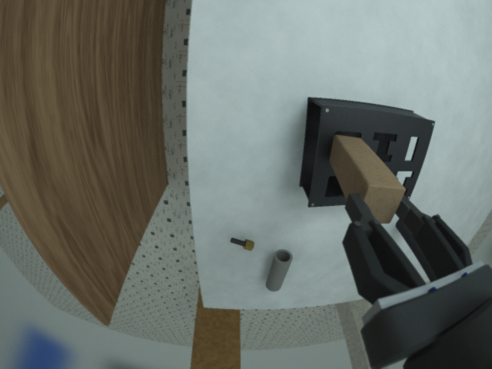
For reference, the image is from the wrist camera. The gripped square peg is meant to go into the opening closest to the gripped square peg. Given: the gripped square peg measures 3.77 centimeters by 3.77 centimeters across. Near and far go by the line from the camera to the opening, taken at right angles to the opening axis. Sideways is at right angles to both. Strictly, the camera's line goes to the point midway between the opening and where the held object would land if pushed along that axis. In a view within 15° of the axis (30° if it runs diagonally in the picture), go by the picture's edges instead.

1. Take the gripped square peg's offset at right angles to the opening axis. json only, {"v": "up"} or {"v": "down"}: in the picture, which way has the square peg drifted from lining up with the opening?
{"v": "down"}
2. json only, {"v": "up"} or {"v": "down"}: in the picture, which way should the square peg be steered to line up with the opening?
{"v": "up"}
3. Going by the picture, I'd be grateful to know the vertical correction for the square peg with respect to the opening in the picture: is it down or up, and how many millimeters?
Up, 4.7 mm
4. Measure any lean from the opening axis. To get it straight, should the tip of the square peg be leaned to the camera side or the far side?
Lean it 8° to the camera side.
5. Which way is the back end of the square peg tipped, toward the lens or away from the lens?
Toward the lens
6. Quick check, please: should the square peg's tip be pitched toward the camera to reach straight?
Yes
